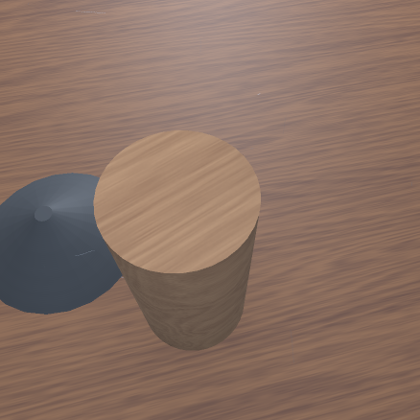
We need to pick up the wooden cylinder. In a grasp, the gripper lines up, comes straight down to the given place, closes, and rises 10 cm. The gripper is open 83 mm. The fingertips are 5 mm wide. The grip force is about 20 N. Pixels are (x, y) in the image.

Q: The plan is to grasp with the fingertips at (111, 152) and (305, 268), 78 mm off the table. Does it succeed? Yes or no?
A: Yes
